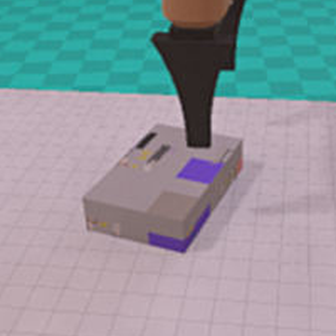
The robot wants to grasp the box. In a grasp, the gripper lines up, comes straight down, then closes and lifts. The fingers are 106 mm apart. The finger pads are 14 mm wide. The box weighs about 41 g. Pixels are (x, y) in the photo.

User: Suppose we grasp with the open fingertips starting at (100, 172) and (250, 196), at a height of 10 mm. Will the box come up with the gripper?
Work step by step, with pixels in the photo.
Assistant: Way in: clear.
The fingers overlap it by 15 mm from their tips.
Width at the pads: 66 mm
Once gripped, the pads press on it about 5° from head-on.
Weight: about 41 g
Center of mass: (169, 181), 2 mm horizontally from the middle of where it's gripped
The pads can hold that.
Answer: Yes.
